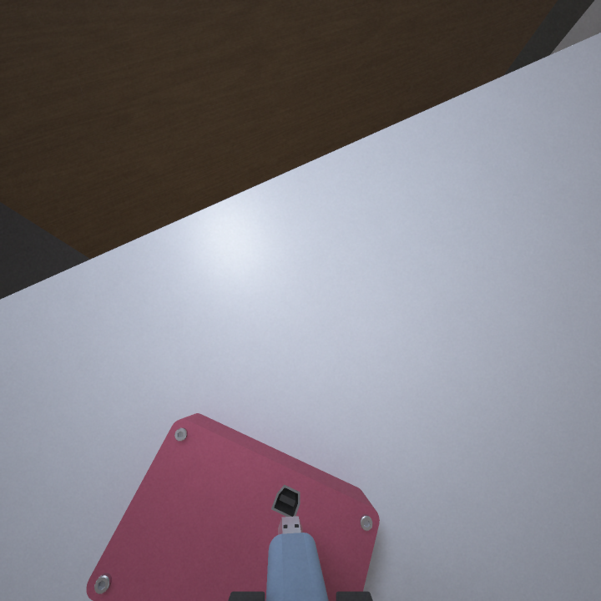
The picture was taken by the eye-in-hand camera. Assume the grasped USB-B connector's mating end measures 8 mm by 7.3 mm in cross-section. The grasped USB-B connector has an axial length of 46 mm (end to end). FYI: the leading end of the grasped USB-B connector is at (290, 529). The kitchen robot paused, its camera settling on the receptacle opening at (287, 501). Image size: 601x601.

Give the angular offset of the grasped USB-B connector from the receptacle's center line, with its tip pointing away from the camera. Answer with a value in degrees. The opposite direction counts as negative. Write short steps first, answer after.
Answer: Tip at (290, 529)
20 mm back along its center line: (294, 577)
If it were straight, that would be at (292, 576)
The difference has a component of 1.5 px farther from the camera
At about 5.19 px/mm, that's 1.5 / 5.19 = 0.3 mm
Its tail end leans asin(0.3 / 20) = 1° that way, so its tip points closer to the camera
Final answer: -1
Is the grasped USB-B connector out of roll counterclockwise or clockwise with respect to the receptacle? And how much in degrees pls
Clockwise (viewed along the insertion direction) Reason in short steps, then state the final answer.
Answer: Across its tip, its midline runs from (278, 530) to (302, 528)
Matched to the receptacle, that would run from (279, 524) to (301, 534)
So it's rolled about 23° counterclockwise
Final answer: counterclockwise, 23°
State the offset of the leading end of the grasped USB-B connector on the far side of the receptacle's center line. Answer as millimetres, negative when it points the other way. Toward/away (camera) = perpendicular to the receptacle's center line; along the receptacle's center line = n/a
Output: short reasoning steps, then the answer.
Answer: Tip at (290, 529), receptacle at (287, 501)
Gap along the axis ≈ 18.4 mm
Pushed straight in, it lands at (288, 502)
Its miss has a component of 1.7 px farther from the camera
Scale that way ≈ 2.99 px/mm
Offset = 1.7 / 2.99 = 0.6 mm
Final answer: 0.6
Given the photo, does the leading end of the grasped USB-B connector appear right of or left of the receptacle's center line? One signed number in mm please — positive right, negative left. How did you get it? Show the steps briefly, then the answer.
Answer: Tip at (290, 529), receptacle at (287, 501)
Gap along the axis ≈ 18.4 mm
Pushed straight in, it lands at (288, 502)
Its miss has a component of 1.3 px right
Scale that way ≈ 2.48 px/mm
Offset = 1.3 / 2.48 = 0.5 mm
Final answer: 0.5
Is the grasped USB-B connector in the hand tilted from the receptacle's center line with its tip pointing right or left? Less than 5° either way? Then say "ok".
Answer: ok
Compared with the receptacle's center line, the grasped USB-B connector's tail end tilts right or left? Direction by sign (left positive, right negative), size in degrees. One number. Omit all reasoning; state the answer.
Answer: -1
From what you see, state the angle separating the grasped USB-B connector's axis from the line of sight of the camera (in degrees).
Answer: 26°
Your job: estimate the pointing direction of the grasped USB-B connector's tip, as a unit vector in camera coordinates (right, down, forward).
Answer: [-0.09, 0.31, 0.95]
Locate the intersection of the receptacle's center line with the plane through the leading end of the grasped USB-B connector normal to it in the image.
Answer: (288, 527)
